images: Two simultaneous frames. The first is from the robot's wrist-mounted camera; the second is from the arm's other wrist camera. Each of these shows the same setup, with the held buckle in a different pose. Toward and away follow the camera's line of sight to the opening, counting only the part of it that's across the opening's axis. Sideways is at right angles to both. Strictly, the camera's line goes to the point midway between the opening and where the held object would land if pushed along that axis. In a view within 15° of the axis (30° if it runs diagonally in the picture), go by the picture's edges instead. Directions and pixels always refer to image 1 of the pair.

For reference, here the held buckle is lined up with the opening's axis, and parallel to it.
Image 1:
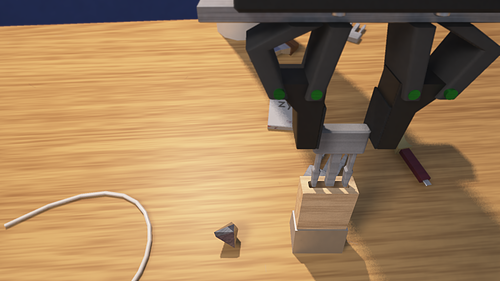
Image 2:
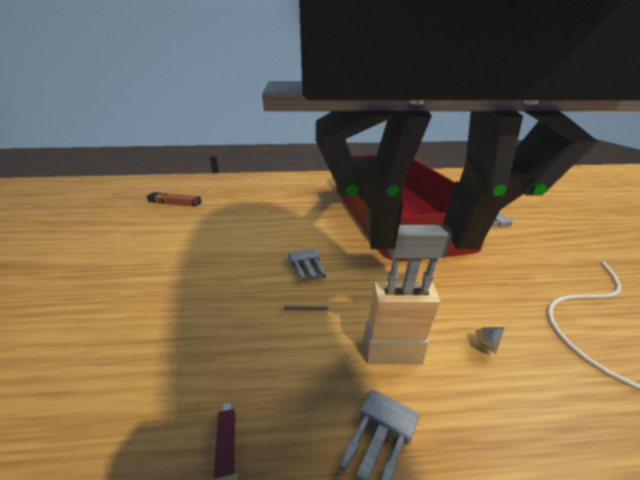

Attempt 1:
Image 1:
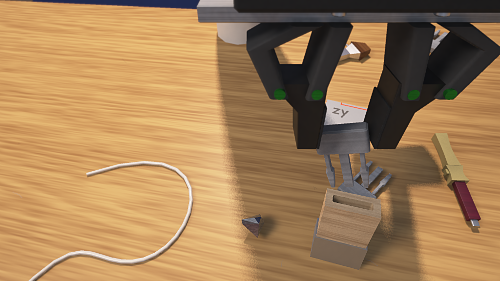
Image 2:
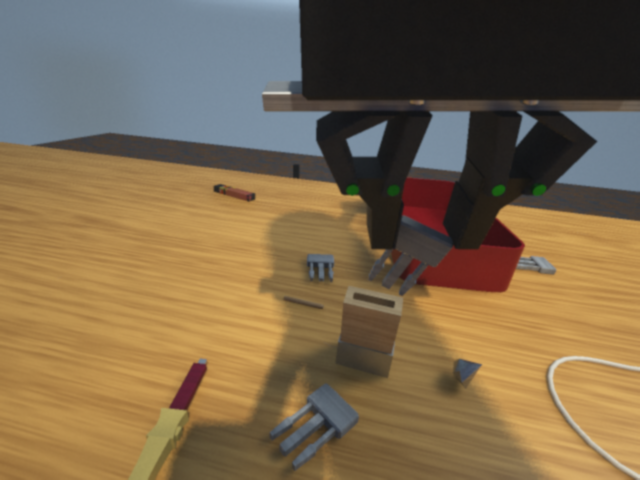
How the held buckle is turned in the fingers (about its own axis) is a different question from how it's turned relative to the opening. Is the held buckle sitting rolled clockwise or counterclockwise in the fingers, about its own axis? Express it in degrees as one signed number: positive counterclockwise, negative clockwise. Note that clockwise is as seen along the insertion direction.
-18

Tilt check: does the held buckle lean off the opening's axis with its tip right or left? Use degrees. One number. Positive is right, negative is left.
18

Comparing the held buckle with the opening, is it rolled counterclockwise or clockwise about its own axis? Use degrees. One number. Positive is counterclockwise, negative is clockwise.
0

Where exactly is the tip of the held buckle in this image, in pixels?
(349, 184)

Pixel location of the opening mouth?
(352, 202)

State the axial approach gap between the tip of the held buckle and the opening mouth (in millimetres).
14 mm
